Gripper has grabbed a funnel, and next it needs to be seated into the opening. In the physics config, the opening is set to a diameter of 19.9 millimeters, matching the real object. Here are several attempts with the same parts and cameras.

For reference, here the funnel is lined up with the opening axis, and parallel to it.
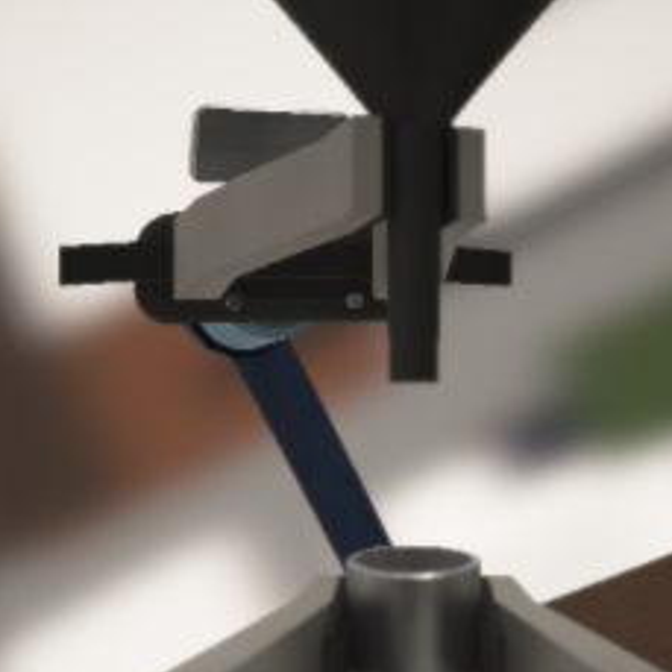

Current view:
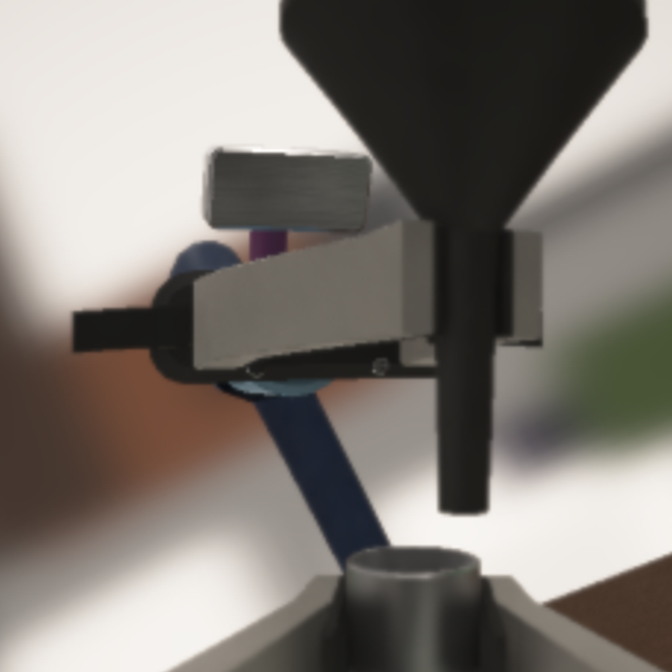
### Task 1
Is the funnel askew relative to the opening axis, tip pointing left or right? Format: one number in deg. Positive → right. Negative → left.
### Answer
0
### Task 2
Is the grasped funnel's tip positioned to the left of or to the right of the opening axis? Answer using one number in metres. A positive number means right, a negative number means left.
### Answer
0.0080
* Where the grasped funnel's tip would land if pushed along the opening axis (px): [462, 571]

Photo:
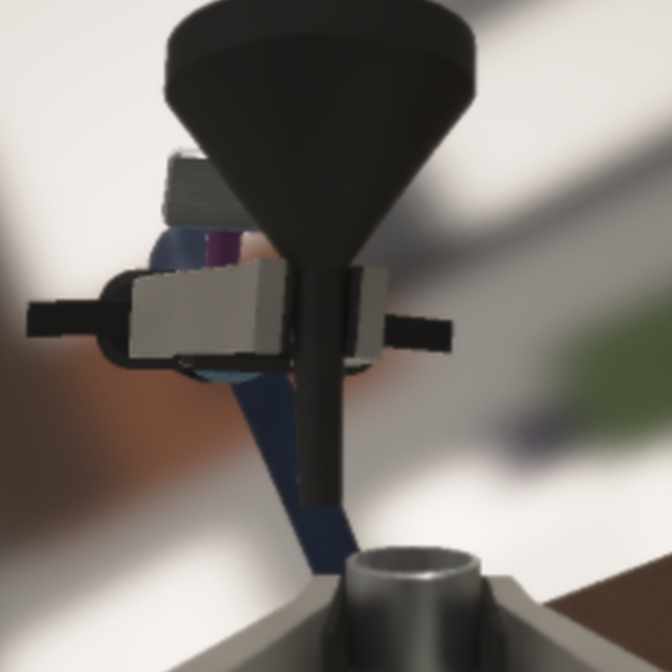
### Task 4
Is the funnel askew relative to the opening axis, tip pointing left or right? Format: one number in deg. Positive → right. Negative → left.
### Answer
0
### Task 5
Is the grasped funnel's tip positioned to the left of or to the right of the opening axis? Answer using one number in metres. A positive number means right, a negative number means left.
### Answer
-0.0162
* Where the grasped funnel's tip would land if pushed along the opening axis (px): [322, 542]
